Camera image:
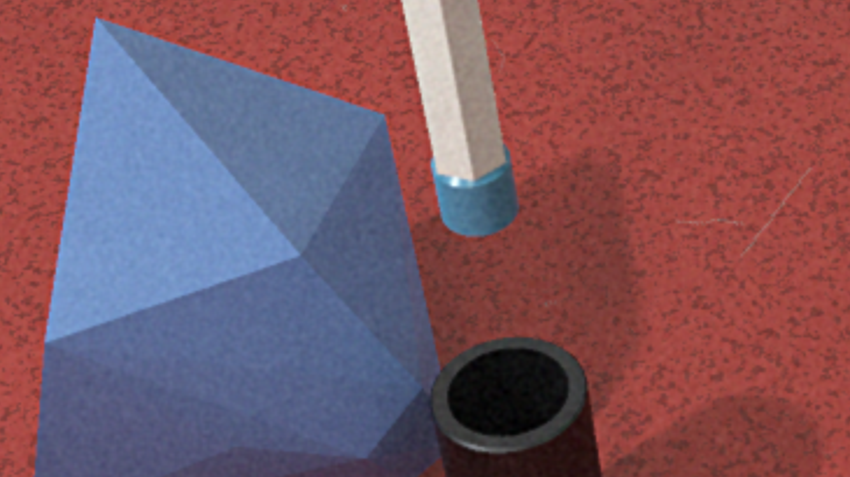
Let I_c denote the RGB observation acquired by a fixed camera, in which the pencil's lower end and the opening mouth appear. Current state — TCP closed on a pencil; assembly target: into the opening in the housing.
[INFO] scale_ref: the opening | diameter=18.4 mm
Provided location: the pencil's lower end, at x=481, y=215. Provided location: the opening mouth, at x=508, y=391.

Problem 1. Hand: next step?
It's lined up and straight, so push it straight in.
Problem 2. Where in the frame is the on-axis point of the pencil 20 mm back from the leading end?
x=460, y=104
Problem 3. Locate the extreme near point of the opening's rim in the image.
x=516, y=435
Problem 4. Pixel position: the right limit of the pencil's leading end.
x=512, y=209
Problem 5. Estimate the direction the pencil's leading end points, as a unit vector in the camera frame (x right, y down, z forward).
[0.03, 0.69, 0.73]
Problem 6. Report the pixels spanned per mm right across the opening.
6.7
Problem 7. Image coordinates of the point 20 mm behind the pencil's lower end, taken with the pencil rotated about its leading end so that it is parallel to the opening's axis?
x=460, y=104
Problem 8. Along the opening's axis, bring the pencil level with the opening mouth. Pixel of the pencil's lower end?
x=514, y=392
